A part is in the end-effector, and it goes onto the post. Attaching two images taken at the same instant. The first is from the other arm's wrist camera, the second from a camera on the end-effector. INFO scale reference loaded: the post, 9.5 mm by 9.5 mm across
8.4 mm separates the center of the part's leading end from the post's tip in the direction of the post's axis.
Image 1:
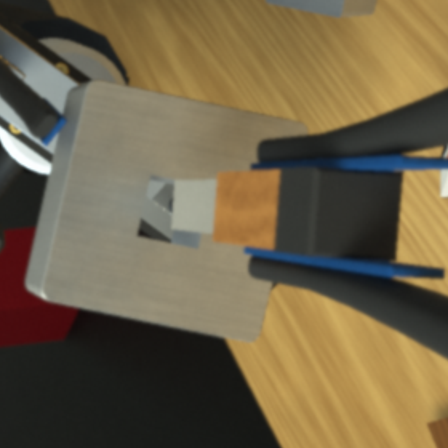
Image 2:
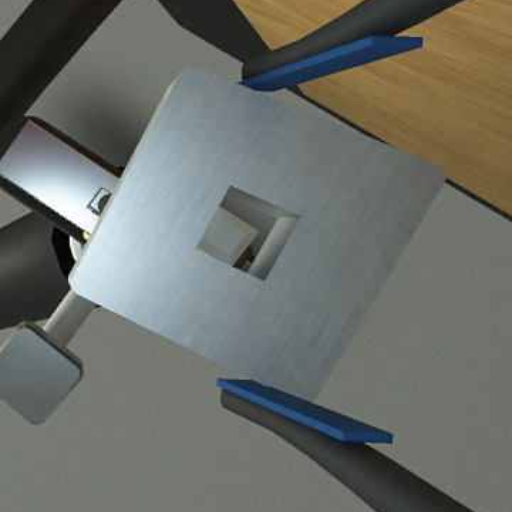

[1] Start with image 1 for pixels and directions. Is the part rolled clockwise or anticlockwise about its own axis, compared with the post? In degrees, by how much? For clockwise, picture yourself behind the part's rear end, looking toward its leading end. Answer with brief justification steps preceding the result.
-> Across its leading end, its midline runs from x=149, y=321 to x=200, y=100
Matched to the post, that would run from x=166, y=324 to x=183, y=98
So it's rolled about 9° anticlockwise
Answer: 9° anticlockwise
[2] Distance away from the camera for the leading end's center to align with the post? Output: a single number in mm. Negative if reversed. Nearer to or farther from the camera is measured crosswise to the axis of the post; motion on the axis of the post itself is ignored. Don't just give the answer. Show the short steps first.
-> Leading end at x=174, y=211, post at x=193, y=205
Gap along the axis ≈ 8.4 mm
Pushed straight on, it lands at x=192, y=213
Its miss has a component of 0.6 px nearer to the camera
Scale that way ≈ 5.13 px/mm
Offset = 0.6 / 5.13 = 0.1 mm
Answer: 0.1
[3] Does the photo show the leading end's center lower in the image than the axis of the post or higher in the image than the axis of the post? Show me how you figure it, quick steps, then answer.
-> Leading end at x=174, y=211, post at x=193, y=205
Gap along the axis ≈ 8.4 mm
Pushed straight on, it lands at x=192, y=213
Its miss has a component of 7.5 px toward the bottom of the picture
Scale that way ≈ 5.12 px/mm
Offset = 7.5 / 5.12 = 1.5 mm
Answer: Lower
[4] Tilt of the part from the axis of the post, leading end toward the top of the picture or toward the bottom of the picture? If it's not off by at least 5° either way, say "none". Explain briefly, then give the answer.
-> Leading end at x=174, y=211
10 mm back along its center line: x=155, y=210
If it were straight, that would be at x=155, y=210
The difference has a component of 0.4 px toward the top of the picture
At about 4.62 px/mm, that's 0.4 / 4.62 = 0.1 mm
Its rear end leans asin(0.1 / 10) = 1° that way, so its leading end points toward the bottom of the picture
Answer: none
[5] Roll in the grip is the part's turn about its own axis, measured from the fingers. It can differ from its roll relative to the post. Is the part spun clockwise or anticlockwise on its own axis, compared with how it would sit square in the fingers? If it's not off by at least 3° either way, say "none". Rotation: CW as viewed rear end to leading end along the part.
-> Clockwise
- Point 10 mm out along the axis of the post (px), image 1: x=172, y=204
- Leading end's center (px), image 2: x=229, y=233
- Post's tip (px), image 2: x=226, y=237
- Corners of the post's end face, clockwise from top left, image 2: x=223, y=218, x=247, y=233, x=230, y=255, x=206, y=240
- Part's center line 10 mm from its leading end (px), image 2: x=241, y=233
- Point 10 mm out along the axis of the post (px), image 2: x=238, y=236
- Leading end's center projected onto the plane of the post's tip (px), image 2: x=219, y=233
